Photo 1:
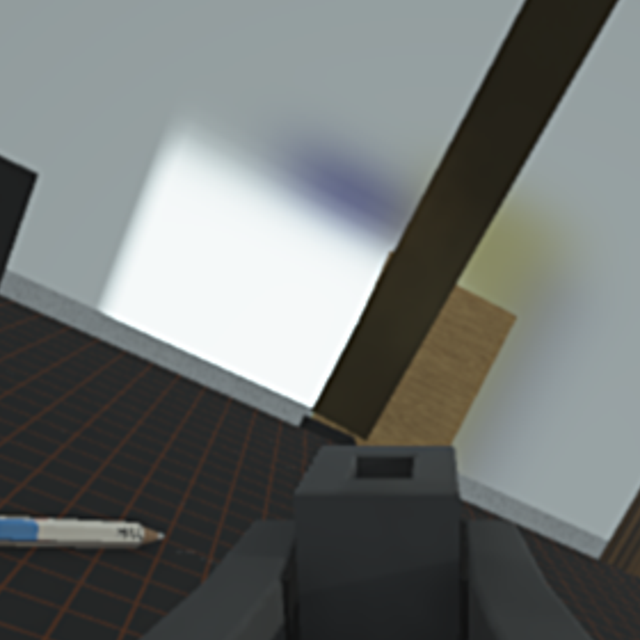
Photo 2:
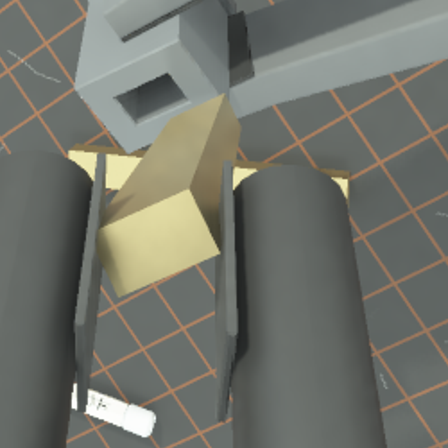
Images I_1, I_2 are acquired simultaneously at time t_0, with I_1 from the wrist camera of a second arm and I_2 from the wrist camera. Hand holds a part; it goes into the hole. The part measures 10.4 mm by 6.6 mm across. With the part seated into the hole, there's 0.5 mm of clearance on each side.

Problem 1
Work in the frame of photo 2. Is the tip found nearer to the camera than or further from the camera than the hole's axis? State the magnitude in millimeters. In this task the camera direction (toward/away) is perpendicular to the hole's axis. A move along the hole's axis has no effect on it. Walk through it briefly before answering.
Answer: Photo 2: tip at (205, 122), hole at (151, 100)
Photo 1: tip at (348, 407), hole at (382, 465)
Let g be the gap along the axis, d the offset away from photo 2's camera, and s the offset to the right in photo 2
s ≈ 9.7 mm
In photo 2 it looks 3.2 mm out along the axis: 0.62 g + 0.78 d - 0.03 s = 3.2
In photo 1 it looks 6.3 mm out along the axis: 0.97 g + 0.15 d - 0.2 s = 6.3
Solving: g = 8.9 mm, d = -2.6 mm
So: Nearer, 2.6 mm

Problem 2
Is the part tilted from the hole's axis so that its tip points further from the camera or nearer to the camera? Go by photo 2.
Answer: Further

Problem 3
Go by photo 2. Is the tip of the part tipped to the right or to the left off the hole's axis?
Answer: Right

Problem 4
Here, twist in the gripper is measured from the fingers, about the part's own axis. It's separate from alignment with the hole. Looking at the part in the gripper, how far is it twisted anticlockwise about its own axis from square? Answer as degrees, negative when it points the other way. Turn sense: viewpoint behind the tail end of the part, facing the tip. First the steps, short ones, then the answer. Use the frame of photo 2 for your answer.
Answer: Across its tip, its midline runs from (197, 105) to (213, 139)
Square in the fingers, that would run from (206, 103) to (204, 141)
So it's rolled about 29° anticlockwise
So: 29

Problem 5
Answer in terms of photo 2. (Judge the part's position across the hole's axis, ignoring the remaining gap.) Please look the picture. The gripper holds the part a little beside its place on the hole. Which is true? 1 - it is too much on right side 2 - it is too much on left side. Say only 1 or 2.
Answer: 1

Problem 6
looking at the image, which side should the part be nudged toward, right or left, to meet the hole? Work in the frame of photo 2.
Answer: left
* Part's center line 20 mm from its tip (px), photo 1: (437, 244)
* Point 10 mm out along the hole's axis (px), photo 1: (381, 384)
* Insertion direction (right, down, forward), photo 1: [0.00, 0.96, 0.29]
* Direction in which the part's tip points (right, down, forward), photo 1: [-0.49, 0.75, 0.45]
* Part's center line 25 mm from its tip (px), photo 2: (195, 146)
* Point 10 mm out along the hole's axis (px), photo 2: (149, 135)
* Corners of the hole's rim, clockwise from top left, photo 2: (114, 98), (167, 73), (189, 102), (136, 125)
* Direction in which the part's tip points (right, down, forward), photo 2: [0.16, -0.08, 0.98]
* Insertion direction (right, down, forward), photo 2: [0.08, -0.60, 0.80]
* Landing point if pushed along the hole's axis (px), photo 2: (205, 90)
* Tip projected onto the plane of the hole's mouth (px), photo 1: (350, 487)
